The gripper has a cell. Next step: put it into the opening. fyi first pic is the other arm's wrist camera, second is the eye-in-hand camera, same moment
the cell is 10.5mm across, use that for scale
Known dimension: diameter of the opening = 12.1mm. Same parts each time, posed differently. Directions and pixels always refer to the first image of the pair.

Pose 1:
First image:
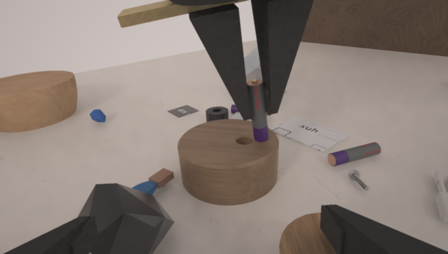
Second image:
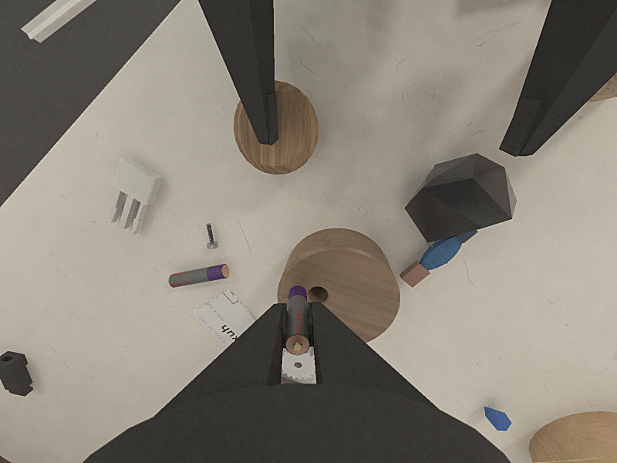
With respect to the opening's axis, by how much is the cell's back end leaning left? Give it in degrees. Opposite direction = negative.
6
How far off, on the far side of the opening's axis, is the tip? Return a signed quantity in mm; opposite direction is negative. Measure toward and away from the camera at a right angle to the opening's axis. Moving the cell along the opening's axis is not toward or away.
0.0
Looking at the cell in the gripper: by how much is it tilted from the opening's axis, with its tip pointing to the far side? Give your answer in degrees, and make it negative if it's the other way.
10
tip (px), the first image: [261, 138]
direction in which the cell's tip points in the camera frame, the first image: [0.17, 0.81, 0.56]

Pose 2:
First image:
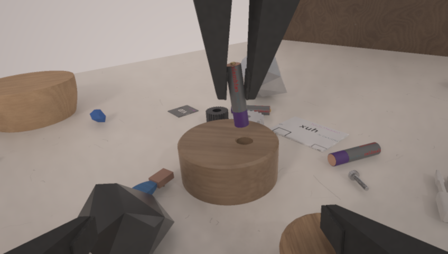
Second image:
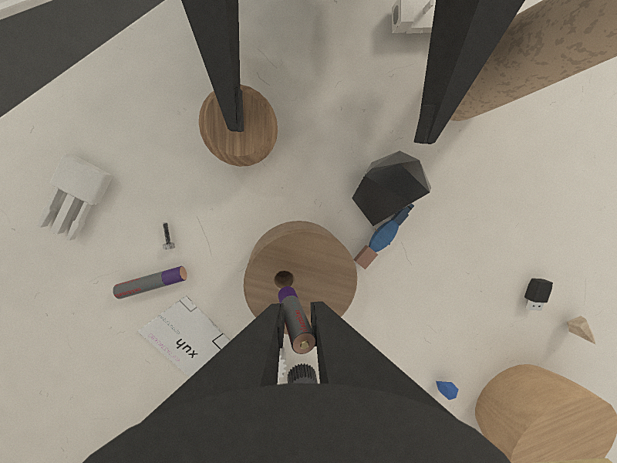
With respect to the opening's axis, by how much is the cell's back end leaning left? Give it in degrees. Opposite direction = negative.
6
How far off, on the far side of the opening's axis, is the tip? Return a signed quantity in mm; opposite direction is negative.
4.0
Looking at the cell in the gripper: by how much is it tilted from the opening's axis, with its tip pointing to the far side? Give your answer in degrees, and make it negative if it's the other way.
1
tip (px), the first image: [241, 124]
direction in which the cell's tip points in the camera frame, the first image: [0.16, 0.88, 0.44]

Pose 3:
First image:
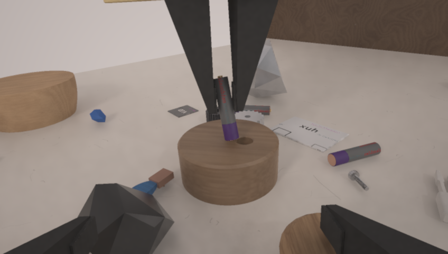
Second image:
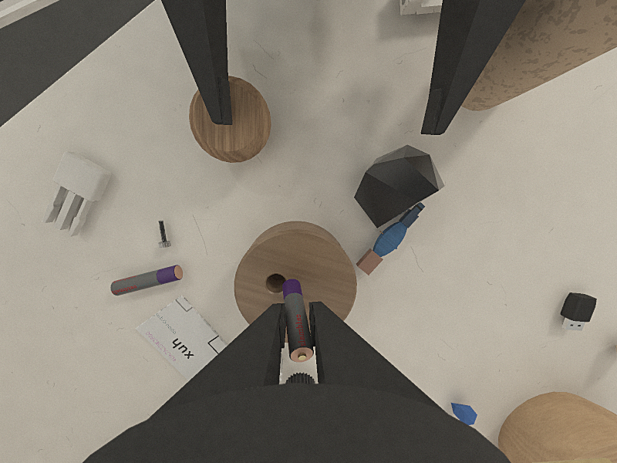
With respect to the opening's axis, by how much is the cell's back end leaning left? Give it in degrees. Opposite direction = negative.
9
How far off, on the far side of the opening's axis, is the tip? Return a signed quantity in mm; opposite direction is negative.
-0.8
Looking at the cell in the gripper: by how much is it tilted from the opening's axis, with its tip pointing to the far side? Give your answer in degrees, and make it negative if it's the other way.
-15
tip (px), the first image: [232, 138]
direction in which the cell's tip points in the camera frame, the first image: [0.19, 0.97, 0.18]

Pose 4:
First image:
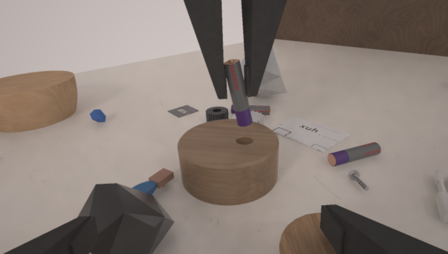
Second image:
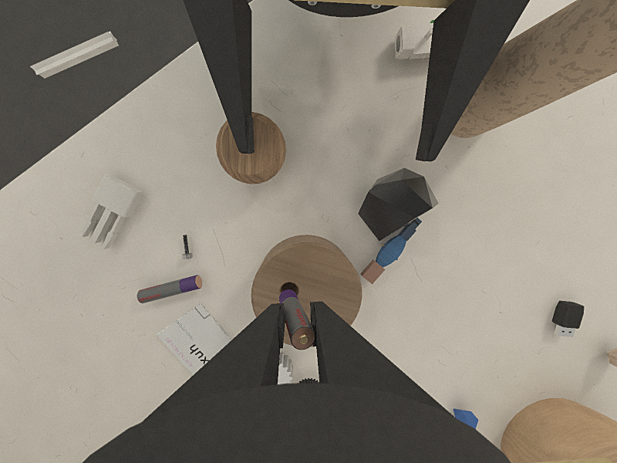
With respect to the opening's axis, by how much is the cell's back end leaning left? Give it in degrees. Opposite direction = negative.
10
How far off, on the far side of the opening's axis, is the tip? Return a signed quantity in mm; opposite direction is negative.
-2.2
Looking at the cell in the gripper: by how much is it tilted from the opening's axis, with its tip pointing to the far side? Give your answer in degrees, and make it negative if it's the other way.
4
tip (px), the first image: [245, 123]
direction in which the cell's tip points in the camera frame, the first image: [0.23, 0.85, 0.47]

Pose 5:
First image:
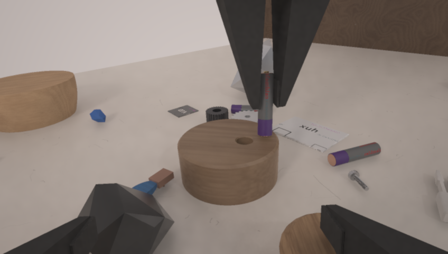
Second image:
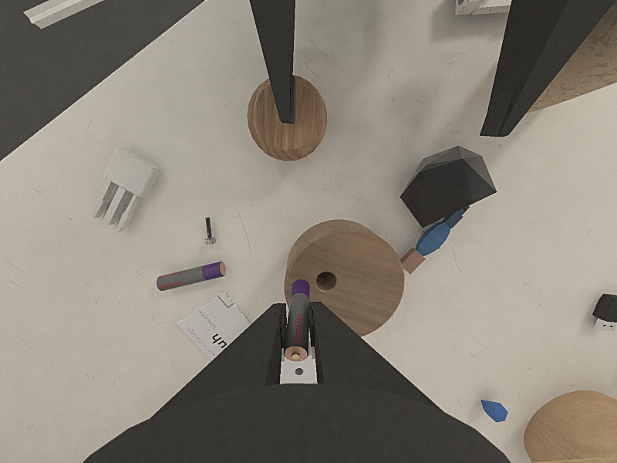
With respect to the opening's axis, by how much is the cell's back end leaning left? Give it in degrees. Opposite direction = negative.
-1
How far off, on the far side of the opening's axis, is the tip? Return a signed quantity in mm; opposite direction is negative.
4.7
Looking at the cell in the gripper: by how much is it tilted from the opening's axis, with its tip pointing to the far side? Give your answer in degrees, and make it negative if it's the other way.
-13
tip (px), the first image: [264, 134]
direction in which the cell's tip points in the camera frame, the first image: [0.01, 0.98, 0.22]
